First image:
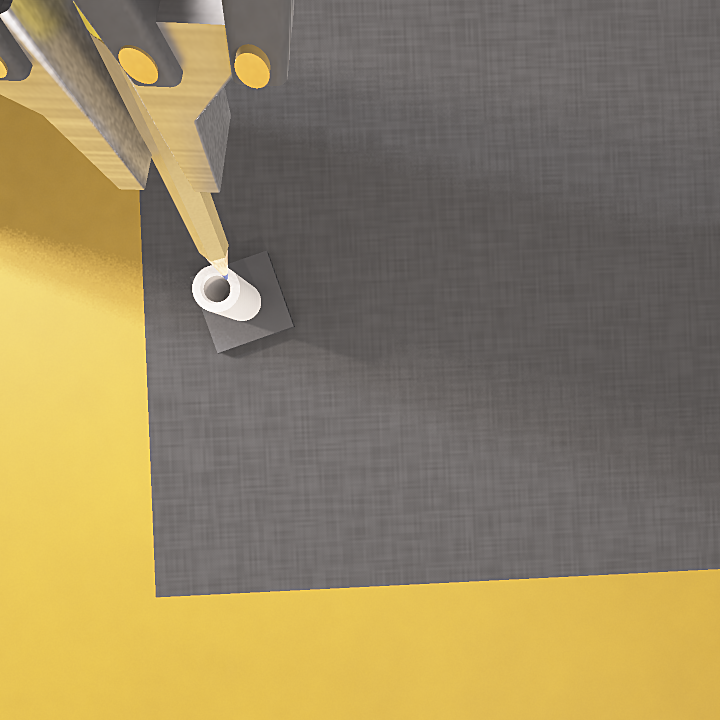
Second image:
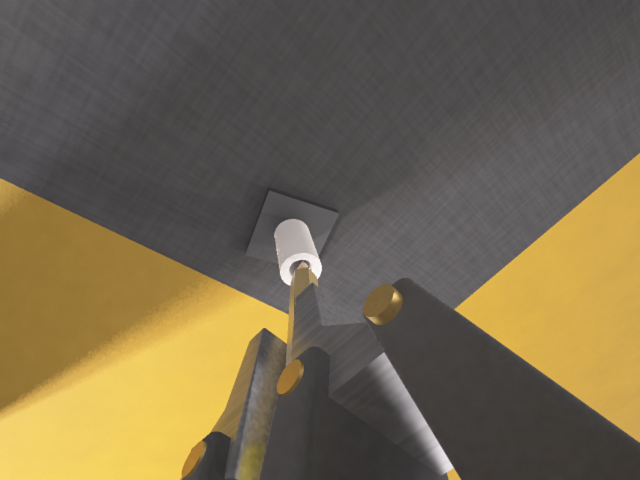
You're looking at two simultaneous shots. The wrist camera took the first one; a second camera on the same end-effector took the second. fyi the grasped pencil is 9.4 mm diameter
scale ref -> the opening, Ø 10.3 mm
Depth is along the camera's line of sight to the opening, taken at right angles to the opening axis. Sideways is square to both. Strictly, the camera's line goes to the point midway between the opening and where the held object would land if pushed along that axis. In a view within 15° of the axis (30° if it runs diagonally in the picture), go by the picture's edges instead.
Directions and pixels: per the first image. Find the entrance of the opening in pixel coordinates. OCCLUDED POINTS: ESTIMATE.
(216, 288)
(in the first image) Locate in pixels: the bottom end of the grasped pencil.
(226, 278)
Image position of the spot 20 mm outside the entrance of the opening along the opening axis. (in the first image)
(192, 276)
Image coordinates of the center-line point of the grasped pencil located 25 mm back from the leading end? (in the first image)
(209, 237)
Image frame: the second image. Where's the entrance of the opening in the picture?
(301, 270)
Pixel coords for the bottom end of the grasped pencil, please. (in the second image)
(302, 261)
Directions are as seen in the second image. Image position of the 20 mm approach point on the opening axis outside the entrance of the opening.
(309, 302)
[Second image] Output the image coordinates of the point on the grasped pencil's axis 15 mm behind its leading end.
(303, 274)
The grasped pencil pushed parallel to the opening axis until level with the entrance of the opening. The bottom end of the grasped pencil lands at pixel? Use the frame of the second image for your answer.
(302, 259)
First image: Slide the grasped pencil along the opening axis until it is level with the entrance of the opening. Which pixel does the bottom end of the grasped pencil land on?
(228, 279)
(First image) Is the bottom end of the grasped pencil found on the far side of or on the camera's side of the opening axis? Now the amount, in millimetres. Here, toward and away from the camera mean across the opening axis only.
2.3 mm to the camera's side
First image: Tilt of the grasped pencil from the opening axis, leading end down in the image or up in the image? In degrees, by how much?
18° down
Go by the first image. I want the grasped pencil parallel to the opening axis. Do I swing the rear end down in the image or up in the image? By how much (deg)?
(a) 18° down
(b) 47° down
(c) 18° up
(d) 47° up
a
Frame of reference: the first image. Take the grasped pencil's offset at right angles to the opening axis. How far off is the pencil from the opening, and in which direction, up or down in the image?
5.2 mm up
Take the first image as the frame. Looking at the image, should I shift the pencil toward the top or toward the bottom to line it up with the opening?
Shift it toward the bottom of the image.
